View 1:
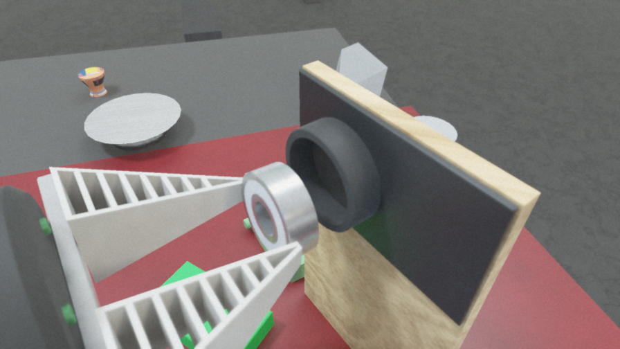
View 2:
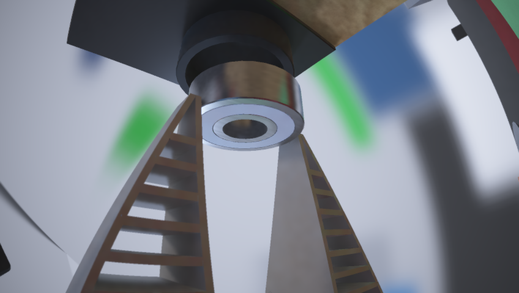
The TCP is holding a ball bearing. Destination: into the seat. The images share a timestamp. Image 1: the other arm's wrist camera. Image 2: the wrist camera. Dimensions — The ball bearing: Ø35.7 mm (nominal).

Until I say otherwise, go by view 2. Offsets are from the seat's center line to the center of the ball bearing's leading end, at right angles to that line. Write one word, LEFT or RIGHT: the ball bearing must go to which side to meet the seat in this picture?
LEFT
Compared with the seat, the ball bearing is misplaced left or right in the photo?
Right
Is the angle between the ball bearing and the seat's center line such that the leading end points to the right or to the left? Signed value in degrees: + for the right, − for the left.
0.2
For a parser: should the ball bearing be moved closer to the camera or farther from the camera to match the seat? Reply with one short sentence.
It should be moved farther from the camera.
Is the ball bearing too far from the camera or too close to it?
Too close to the camera, by 5.0 mm.
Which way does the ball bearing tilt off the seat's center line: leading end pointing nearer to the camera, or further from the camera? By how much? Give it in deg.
nearer, 3.8°
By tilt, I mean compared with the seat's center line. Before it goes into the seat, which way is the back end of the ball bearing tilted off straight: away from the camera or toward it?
The back end is tilted 3.8° away from the camera.
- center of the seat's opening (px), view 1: (316, 182)
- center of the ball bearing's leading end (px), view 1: (291, 207)
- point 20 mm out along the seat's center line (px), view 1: (271, 204)
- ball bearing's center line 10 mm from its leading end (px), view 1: (268, 217)
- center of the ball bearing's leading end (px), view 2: (244, 96)
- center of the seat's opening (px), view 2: (235, 78)
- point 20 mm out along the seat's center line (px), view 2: (234, 126)
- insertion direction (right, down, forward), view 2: [-0.03, -0.90, 0.44]
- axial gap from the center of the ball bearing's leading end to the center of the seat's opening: 11.8 mm
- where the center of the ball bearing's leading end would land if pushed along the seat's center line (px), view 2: (244, 69)
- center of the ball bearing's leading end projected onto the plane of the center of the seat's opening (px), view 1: (316, 194)
